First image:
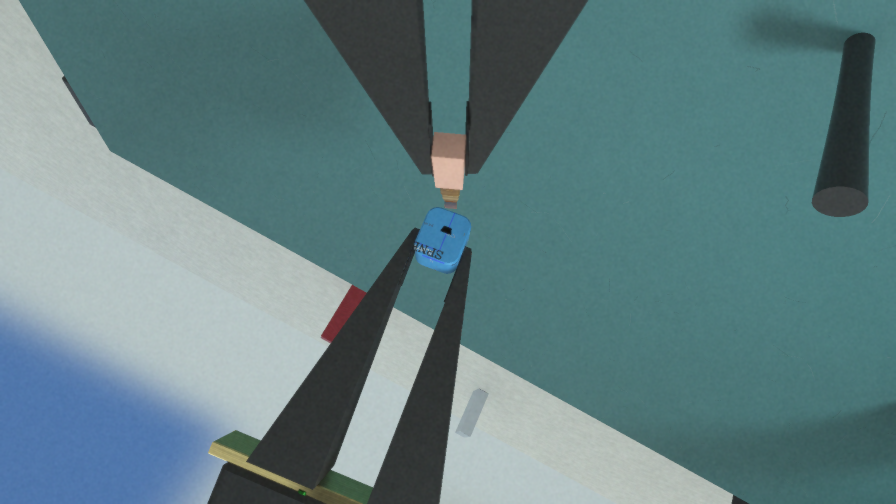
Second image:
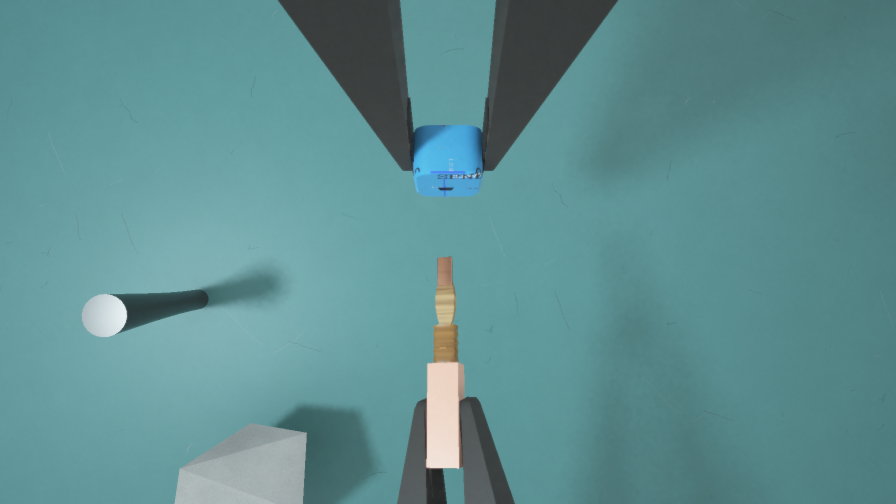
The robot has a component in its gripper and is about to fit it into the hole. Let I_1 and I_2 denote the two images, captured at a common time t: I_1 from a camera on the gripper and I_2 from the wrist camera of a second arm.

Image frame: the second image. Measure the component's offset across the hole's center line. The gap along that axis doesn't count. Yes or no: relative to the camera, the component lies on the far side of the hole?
Yes
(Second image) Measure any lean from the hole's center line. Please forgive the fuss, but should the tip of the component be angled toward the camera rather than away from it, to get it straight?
Yes
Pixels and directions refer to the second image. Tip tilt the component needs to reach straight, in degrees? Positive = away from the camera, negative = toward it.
-7°
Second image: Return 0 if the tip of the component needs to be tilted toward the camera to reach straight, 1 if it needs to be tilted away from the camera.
0
